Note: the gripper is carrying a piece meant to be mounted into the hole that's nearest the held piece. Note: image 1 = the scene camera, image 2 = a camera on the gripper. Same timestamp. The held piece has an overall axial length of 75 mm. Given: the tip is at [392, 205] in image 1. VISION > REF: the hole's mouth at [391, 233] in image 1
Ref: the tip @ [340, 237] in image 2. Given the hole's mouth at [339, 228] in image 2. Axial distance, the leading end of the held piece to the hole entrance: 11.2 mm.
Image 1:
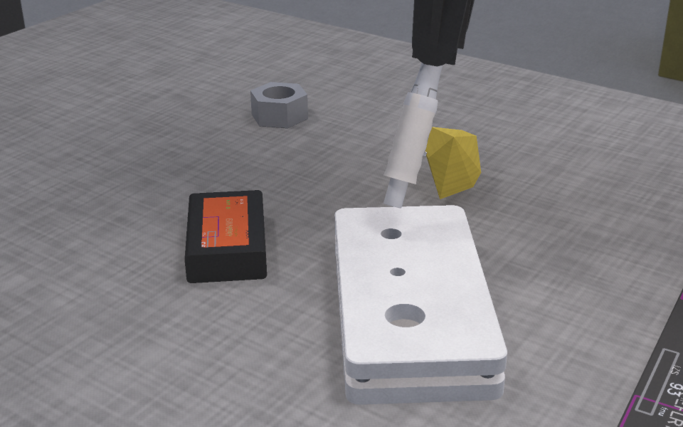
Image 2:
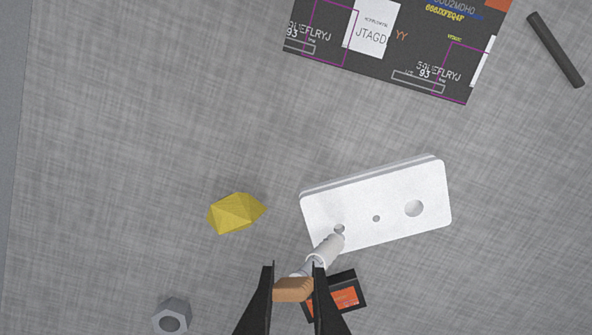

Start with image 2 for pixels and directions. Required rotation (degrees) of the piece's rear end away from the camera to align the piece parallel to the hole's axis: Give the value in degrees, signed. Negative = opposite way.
+20
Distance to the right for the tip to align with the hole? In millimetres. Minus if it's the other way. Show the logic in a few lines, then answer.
Tip at [340, 237], hole at [339, 228]
Gap along the axis ≈ 11.2 mm
Pushed straight in, it lands at [337, 228]
Its miss has a component of 1.9 px to the left
Scale that way ≈ 1.45 px/mm
Offset = 1.9 / 1.45 = 1.3 mm
Answer: +1.3
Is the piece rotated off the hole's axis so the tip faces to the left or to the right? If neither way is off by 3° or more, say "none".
right
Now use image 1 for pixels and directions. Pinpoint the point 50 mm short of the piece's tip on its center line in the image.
[428, 75]
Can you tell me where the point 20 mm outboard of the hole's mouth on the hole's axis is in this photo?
[392, 186]
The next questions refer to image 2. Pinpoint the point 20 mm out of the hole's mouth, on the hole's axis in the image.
[344, 244]
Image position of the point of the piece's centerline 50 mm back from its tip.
[309, 270]
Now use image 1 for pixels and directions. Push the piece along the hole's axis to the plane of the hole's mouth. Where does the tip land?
[391, 231]
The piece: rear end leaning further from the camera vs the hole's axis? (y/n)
yes
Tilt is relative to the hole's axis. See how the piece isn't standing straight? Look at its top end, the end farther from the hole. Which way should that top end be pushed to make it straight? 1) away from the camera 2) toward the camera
2
